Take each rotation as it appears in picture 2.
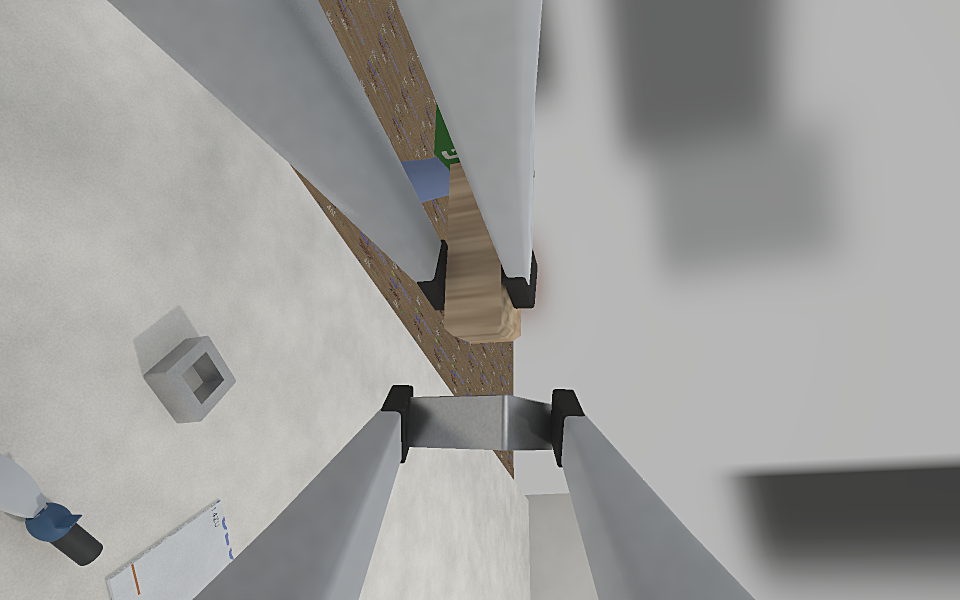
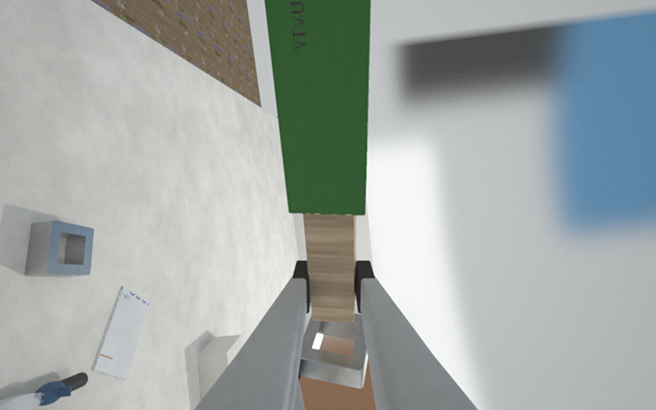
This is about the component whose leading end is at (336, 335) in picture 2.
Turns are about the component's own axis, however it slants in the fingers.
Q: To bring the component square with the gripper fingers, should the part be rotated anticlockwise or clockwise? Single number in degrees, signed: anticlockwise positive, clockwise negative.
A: 30.2

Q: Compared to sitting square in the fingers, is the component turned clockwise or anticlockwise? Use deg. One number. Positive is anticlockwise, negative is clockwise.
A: -30.2

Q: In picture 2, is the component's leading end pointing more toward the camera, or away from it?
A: toward
